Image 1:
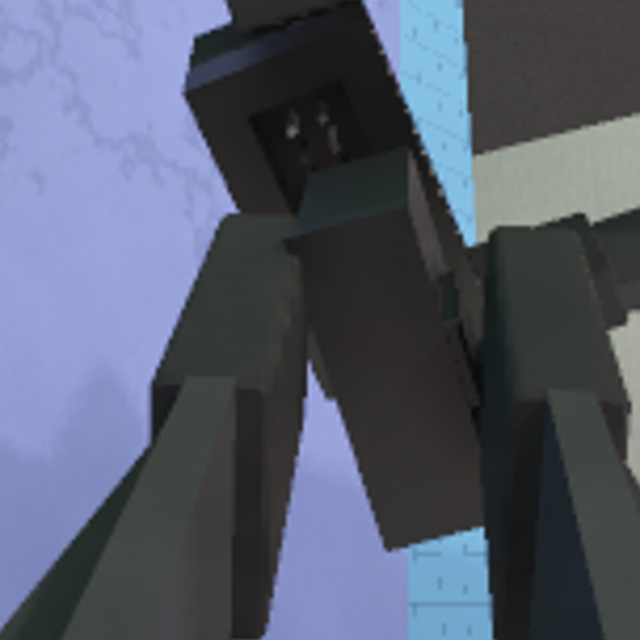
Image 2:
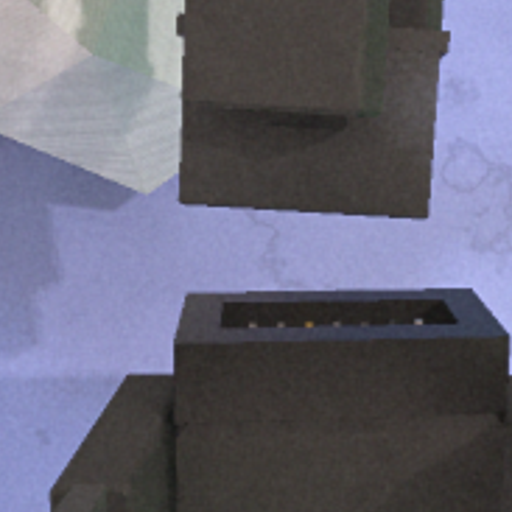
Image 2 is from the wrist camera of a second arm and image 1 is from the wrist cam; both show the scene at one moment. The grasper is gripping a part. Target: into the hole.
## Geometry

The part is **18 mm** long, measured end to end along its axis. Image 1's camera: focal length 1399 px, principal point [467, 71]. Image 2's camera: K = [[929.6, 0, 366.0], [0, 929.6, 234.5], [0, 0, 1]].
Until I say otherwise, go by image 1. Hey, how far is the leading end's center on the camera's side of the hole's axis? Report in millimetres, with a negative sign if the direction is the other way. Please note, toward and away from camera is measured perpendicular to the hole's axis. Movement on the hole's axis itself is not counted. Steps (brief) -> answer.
Image 1: leading end at [400, 289], hole at [346, 216]
Image 2: leading end at [305, 208], hole at [337, 312]
Let g be the gap along the axis, d the offset away from image 1's camera, and s the offset to the right in image 1
s ≈ 3.4 mm
In image 1 it looks 6.8 mm out along the axis: 0.35 g + 0.94 d - 0.04 s = 6.8
In image 2 it looks 10.4 mm out along the axis: 0.95 g + 0.04 d - 0.3 s = 10.4
Solving: g = 11.9 mm, d = 2.9 mm
Final answer: -2.9
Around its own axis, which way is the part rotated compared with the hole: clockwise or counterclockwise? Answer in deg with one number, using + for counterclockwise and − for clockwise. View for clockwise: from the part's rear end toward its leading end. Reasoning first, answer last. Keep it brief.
Across its leading end, its midline runs from [351, 302] to [449, 276]
Matched to the hole, that would run from [353, 306] to [447, 271]
So it's rolled about 6° clockwise
Final answer: -6
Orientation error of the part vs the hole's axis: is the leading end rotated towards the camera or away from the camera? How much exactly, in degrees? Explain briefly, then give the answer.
If it were straight, the part would be seen about 24° from end-on
It's seen about 22° from end-on
Its rear end leans 24 - 22 = 2° towards the camera, so its leading end points away from the camera
Final answer: 2 deg away
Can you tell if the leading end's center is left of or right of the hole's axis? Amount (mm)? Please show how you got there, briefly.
Leading end at [400, 289], hole at [346, 216]
Gap along the axis ≈ 11.8 mm
Pushed straight in, it lands at [388, 238]
Its miss has a component of 37.3 px right
Scale that way ≈ 10.97 px/mm
Offset = 37.3 / 10.97 = 3.4 mm
Final answer: 3.4 mm right
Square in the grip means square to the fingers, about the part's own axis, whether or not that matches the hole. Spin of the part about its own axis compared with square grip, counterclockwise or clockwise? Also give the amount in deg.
19 deg counterclockwise
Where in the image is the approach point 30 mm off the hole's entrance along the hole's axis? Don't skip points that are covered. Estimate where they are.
[369, 363]
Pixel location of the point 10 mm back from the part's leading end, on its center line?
[398, 338]
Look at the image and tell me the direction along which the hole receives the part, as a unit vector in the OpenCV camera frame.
[-0.14, -0.25, 0.96]
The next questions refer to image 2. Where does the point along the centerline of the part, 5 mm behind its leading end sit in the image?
[308, 158]
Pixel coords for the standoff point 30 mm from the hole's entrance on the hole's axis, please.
[340, 23]
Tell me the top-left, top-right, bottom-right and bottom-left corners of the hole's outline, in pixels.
[222, 302], [443, 298], [460, 323], [219, 328]
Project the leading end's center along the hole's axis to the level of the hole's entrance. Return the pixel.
[305, 321]
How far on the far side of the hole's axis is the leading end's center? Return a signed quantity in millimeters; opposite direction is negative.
-3.0
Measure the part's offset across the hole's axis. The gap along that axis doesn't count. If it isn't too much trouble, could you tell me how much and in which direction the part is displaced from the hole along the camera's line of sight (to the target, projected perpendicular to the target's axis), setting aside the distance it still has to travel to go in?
3.0 mm toward the camera
